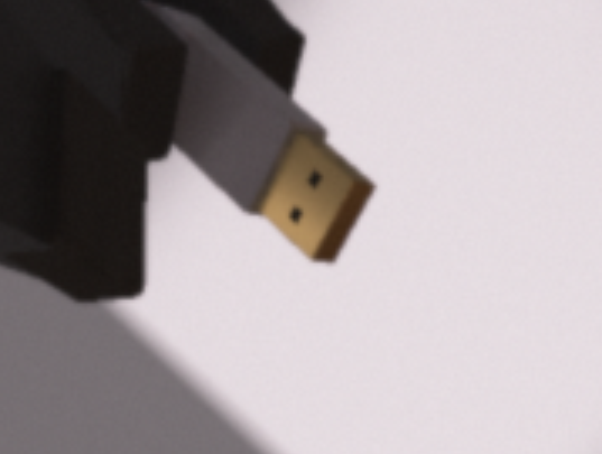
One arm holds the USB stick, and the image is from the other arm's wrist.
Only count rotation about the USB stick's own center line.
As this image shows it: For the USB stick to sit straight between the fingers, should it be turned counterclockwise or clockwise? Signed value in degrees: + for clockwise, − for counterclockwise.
-19
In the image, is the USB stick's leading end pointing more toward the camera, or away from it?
Toward
